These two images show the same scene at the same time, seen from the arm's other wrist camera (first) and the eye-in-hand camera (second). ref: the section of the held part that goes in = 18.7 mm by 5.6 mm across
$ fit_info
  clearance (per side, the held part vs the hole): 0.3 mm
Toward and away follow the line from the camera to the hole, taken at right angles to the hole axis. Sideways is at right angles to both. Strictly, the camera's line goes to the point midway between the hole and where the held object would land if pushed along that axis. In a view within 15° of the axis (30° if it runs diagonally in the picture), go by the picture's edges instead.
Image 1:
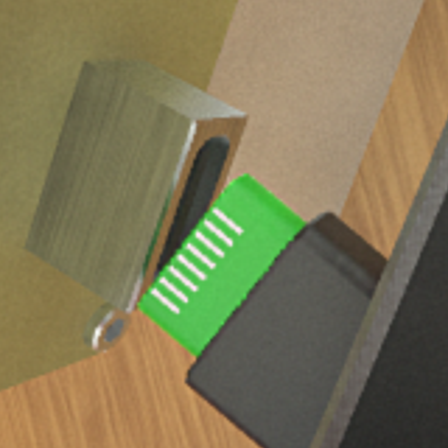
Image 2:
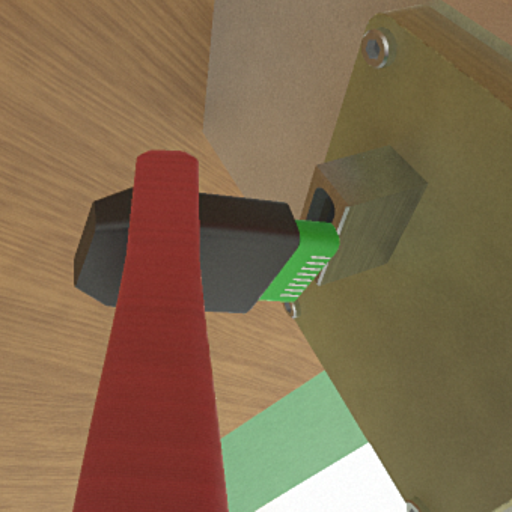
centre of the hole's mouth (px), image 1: (191, 213)
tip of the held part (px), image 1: (191, 240)
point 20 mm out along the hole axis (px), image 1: (337, 299)
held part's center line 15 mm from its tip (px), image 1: (301, 333)
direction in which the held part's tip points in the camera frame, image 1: [-0.77, -0.64, 0.03]
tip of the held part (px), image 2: (310, 264)
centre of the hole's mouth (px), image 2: (315, 228)
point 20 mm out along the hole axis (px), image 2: (216, 259)
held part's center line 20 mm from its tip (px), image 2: (204, 255)
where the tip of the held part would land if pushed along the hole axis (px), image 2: (334, 256)
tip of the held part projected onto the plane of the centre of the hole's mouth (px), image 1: (156, 219)
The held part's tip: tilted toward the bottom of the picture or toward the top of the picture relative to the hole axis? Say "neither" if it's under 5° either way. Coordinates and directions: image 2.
down
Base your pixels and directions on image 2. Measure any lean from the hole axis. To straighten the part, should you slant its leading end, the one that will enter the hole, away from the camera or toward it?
toward
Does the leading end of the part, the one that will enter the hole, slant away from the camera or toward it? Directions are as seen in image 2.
away
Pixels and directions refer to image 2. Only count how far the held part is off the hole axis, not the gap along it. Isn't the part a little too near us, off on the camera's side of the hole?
Yes
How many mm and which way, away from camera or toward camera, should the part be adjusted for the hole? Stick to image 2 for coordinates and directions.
3 mm away from the camera.
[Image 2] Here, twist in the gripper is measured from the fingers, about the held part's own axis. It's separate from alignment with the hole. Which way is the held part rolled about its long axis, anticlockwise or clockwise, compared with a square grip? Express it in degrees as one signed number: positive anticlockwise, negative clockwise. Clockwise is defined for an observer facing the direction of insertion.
+1
